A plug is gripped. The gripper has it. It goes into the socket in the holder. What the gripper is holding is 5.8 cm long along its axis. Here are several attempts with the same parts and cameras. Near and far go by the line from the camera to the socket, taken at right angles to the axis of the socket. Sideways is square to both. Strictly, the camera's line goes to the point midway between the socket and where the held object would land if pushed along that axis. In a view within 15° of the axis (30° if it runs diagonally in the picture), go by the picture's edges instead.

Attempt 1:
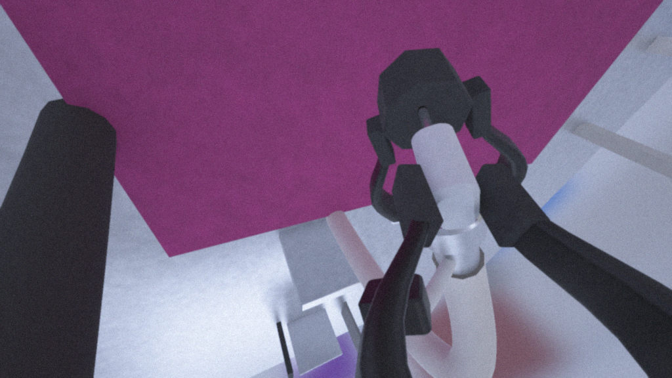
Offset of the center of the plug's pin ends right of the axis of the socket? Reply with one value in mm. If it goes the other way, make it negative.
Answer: 0
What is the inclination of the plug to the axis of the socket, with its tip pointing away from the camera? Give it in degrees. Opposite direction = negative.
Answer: 0
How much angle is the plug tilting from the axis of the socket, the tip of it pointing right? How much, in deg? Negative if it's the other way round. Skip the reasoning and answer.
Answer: 0
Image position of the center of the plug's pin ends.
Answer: (425, 123)

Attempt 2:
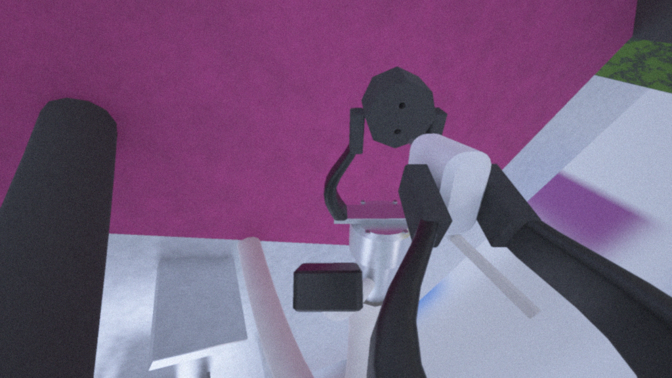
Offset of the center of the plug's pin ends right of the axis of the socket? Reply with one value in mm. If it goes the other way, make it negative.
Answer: -4
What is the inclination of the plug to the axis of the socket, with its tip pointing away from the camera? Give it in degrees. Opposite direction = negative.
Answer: 12
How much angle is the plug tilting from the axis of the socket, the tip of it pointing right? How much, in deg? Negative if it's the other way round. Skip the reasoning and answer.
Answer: -13
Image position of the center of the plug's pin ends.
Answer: (409, 157)

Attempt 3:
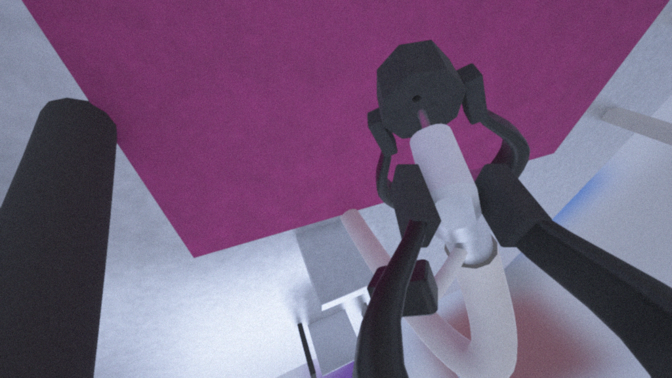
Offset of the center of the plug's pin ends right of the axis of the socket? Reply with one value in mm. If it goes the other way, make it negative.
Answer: 0
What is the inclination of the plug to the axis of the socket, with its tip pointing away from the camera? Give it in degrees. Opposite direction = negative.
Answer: 1
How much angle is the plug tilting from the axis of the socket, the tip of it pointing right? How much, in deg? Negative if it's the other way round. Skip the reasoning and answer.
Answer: 0
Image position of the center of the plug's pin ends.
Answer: (425, 124)
